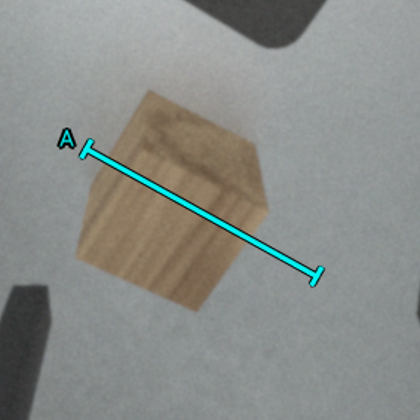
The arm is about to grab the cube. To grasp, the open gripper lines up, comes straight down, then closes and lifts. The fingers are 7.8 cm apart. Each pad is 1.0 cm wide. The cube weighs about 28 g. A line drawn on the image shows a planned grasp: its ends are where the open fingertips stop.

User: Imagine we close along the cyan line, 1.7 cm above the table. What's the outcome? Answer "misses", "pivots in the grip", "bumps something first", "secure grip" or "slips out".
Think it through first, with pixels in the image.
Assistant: Open fingertips: [86, 148] and [316, 276]
Way in: clear.
The fingers overlap it by 1.9 cm from their tips.
Width at the pads: 3.5 cm
Once gripped, the pads press on it head-on.
Weight: about 28 g
Center of mass: [171, 197], 0.1 cm horizontally from the middle of where it's gripped
The pads can hold that.
Answer: secure grip
